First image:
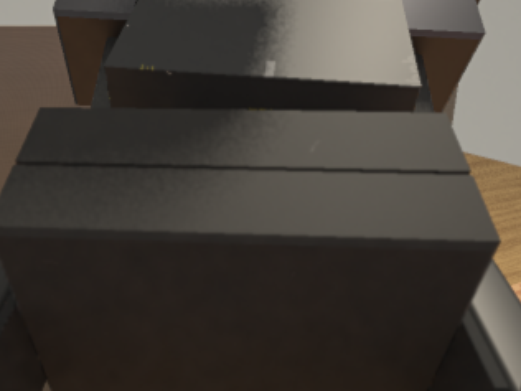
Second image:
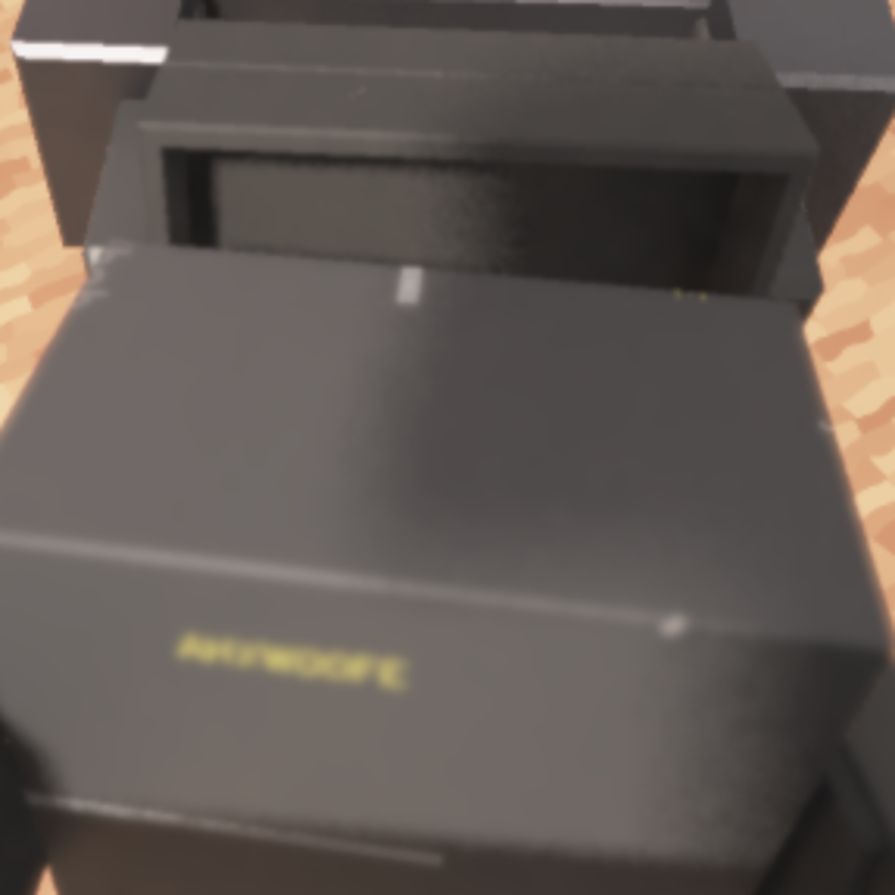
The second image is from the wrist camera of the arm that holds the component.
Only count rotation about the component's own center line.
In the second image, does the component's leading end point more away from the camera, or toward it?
away
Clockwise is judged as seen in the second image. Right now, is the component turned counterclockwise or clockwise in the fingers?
clockwise
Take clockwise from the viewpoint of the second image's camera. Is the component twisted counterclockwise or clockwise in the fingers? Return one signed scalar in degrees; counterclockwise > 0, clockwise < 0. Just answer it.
-2.7
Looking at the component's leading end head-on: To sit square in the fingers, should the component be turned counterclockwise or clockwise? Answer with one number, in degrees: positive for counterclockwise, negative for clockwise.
-2.7
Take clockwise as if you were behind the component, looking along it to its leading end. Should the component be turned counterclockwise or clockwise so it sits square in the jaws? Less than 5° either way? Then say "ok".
ok
